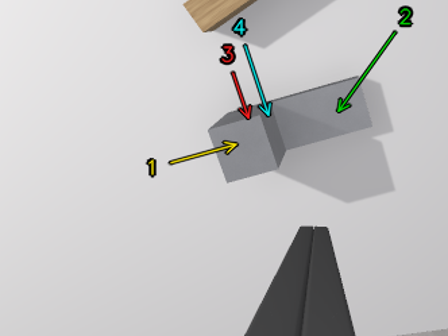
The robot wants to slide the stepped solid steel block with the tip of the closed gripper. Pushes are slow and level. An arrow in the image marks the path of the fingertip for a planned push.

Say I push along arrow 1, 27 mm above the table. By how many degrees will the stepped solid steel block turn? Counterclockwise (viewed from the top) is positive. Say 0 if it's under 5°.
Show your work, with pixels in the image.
The push goes from [170, 162] to [236, 144].
In the image, it goes mostly right.
The center of mass is at [271, 131]. Projected to the push's height, it's at [269, 135].
The push's line passes through the center of mass.
Pushing right, through the center of mass, slides it with almost no turn.
Answer: 0
